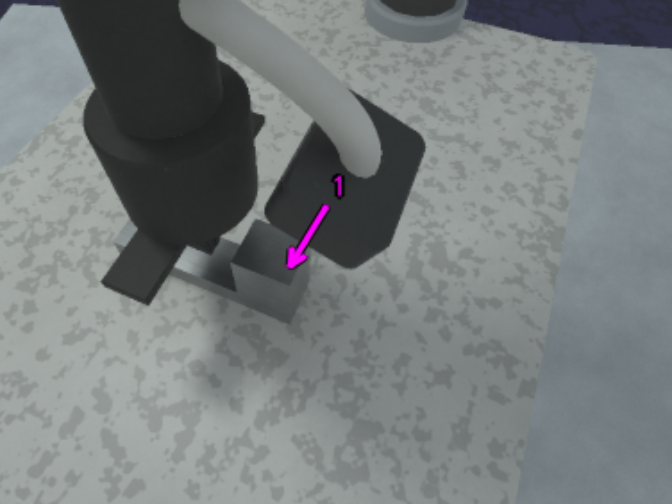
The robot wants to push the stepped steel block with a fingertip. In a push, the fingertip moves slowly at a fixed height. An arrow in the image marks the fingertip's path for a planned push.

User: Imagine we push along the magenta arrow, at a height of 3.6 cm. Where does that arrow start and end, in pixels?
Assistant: From [325, 207] to [290, 265]

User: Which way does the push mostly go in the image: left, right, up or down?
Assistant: down

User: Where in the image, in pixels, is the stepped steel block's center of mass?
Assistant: [232, 264]

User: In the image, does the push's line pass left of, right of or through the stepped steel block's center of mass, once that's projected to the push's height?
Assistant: Right of it

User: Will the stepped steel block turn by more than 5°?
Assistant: Yes.
